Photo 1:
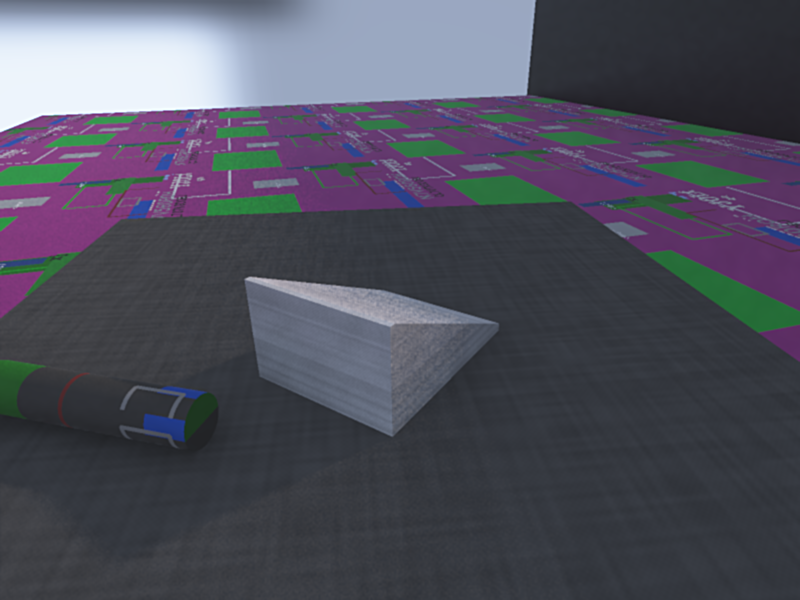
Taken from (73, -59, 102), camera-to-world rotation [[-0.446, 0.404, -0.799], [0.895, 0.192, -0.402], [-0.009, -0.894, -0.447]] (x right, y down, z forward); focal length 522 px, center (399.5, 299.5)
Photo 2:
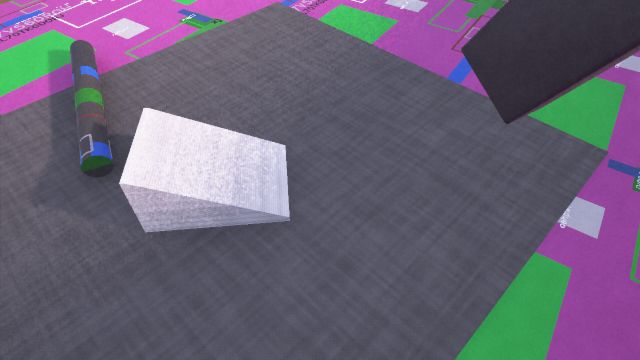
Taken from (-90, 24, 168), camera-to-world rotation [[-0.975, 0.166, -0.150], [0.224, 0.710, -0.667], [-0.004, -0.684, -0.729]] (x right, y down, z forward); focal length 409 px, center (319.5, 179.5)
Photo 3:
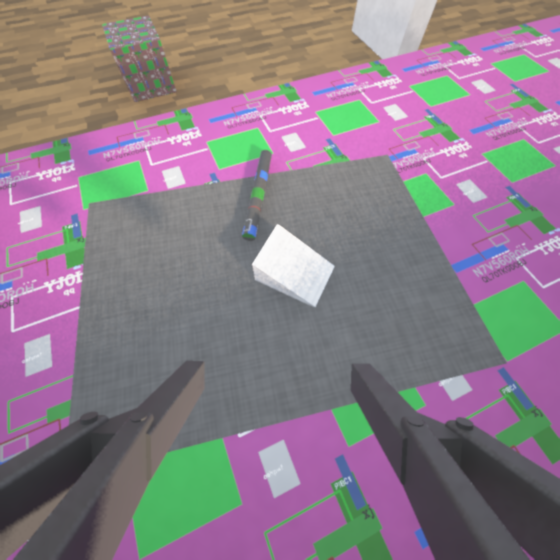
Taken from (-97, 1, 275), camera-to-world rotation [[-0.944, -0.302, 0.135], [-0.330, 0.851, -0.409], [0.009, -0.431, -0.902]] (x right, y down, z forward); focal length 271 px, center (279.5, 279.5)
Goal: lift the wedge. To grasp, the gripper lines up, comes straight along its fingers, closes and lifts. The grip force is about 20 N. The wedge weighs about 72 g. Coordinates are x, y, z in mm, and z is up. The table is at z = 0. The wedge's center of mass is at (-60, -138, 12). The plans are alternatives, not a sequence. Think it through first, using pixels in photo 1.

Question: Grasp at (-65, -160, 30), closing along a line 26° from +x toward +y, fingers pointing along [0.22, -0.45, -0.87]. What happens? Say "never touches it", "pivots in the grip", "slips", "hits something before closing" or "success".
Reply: Open fingertips: (302, 322) and (333, 235)
Their height above the table: 30 mm
Way in: a finger hits the wedge at (342, 311).
Answer: hits something before closing

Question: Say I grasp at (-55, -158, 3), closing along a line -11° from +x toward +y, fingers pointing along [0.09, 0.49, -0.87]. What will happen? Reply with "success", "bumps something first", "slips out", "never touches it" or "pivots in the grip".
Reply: Open fingertips: (227, 405) and (380, 313)
Their height above the table: 3 mm
Way in: a finger hits the wedge at (360, 288).
Answer: bumps something first
